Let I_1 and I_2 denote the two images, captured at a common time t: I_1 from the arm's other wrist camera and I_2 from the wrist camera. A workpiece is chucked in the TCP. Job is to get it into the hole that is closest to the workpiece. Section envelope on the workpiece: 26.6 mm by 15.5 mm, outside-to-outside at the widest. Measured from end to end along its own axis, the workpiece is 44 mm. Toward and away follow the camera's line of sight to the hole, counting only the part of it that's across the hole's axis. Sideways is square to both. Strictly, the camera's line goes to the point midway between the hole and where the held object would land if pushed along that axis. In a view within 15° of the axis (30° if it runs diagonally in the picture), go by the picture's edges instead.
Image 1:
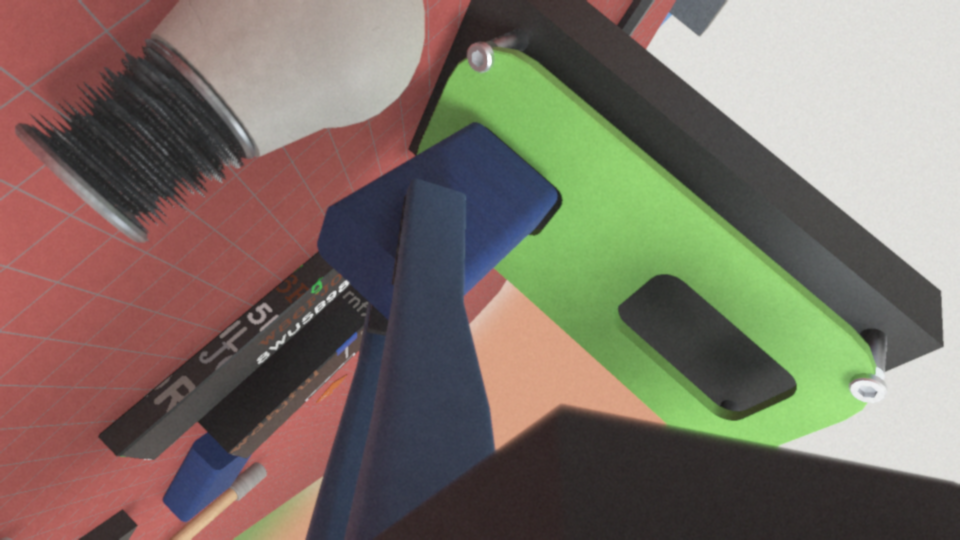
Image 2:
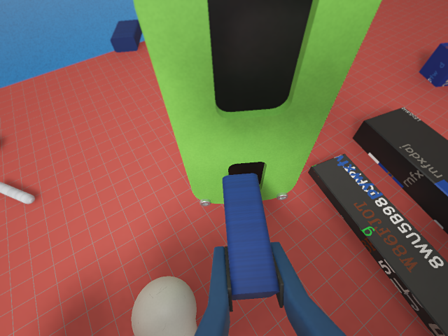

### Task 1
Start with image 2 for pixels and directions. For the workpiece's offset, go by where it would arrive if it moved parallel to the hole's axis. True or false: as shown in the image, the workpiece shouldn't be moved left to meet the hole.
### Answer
True

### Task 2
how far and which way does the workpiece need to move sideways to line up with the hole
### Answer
4 mm right

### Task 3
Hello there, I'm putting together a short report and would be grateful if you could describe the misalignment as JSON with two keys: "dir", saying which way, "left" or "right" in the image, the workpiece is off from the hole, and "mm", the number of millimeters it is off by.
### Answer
{"dir": "left", "mm": 4}
